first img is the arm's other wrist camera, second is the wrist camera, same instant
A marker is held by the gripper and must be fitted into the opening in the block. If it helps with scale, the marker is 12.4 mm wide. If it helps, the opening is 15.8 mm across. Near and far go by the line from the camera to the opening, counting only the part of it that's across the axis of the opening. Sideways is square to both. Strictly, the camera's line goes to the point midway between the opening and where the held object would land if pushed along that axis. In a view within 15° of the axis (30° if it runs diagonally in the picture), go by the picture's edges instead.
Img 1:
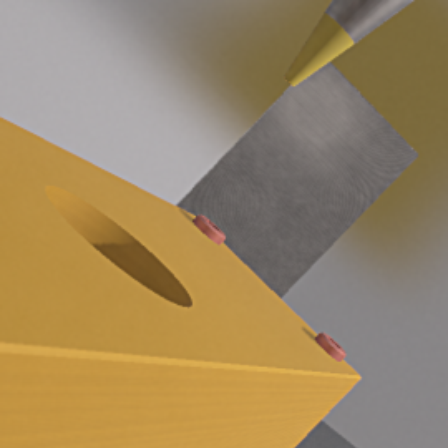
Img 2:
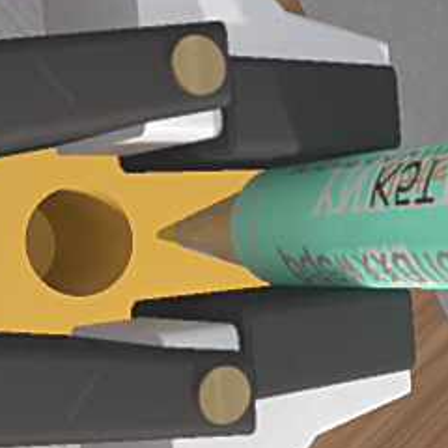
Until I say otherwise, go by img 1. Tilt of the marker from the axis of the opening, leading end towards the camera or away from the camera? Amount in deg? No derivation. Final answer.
0°
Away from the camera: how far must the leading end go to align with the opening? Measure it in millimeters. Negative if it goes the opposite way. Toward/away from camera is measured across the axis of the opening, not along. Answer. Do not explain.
-1.5
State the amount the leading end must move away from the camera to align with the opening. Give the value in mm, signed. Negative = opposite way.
-1.5
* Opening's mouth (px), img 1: [122, 247]
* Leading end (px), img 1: [288, 81]
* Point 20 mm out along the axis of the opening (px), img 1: [273, 91]
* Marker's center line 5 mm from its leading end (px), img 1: [325, 43]
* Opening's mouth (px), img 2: [80, 241]
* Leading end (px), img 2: [160, 234]
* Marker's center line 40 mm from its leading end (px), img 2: [355, 221]
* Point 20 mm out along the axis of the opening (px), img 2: [143, 238]
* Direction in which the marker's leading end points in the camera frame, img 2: [-0.64, 0.01, 0.77]
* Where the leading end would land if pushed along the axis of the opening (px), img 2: [91, 238]
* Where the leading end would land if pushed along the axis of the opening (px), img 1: [128, 248]
